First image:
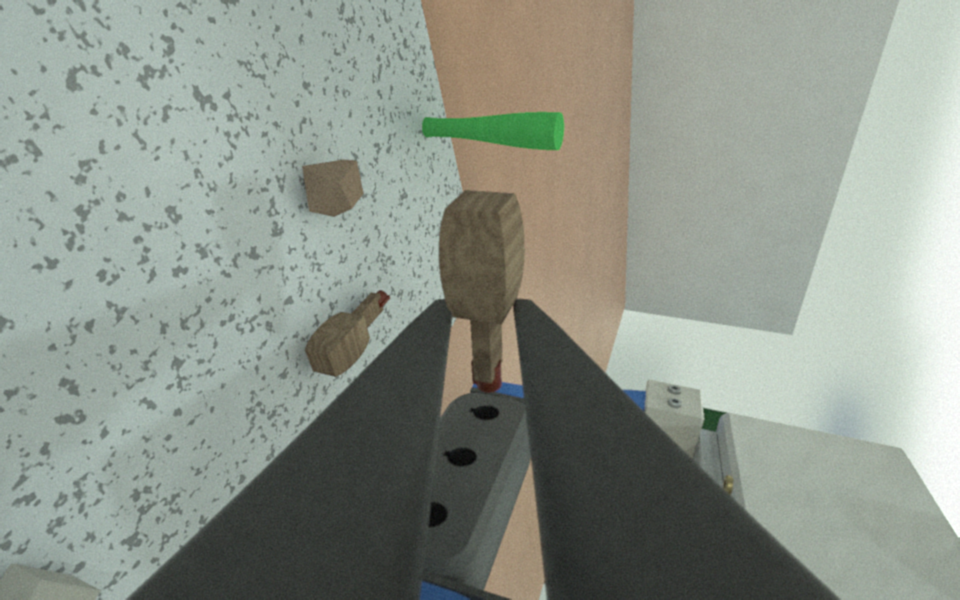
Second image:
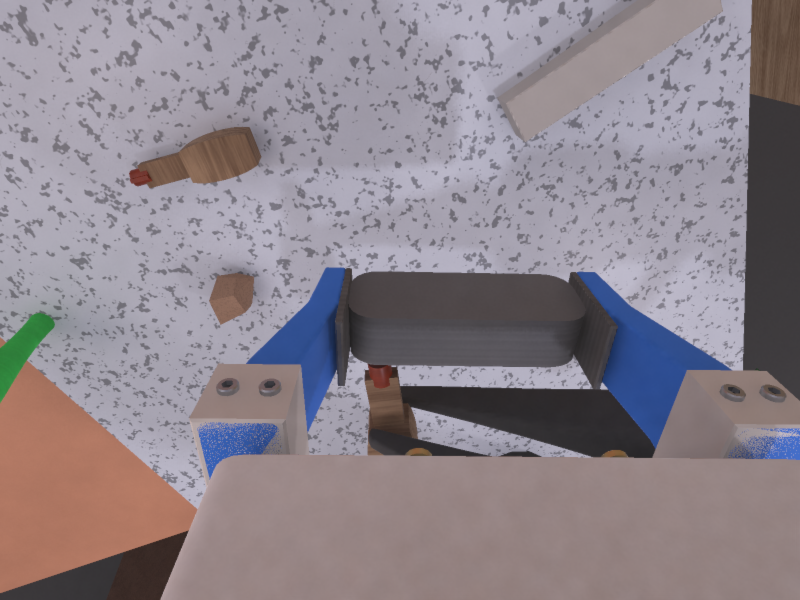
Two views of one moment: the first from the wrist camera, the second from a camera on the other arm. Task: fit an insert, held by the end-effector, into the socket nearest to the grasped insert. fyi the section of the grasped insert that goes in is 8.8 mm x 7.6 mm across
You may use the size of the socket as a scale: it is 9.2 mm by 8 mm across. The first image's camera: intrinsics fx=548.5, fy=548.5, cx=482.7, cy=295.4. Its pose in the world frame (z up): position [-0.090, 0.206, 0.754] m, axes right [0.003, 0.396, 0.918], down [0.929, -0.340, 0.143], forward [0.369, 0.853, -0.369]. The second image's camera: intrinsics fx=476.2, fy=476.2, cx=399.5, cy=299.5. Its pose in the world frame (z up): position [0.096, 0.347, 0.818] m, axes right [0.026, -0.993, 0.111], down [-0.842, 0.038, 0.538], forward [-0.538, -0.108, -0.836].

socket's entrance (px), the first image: [486, 412]
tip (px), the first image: [489, 385]
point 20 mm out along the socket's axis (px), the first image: [486, 352]
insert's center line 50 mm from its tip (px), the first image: [482, 229]
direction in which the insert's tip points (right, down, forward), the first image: [0.04, 0.87, 0.49]
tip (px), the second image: [378, 361]
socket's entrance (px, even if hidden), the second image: [389, 342]
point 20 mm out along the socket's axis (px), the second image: [388, 389]
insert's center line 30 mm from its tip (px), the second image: [390, 425]
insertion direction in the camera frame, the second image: [0.03, -0.84, -0.54]
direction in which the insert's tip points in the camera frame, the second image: [-0.11, -0.84, -0.53]
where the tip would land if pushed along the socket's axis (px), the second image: [378, 342]
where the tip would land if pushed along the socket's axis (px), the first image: [489, 406]
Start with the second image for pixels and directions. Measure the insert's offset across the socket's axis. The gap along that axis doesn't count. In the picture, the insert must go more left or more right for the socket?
More right
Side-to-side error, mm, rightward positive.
-3.3 mm
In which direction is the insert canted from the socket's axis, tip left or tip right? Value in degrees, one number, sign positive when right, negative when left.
-8.0
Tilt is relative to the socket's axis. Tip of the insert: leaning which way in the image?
Left
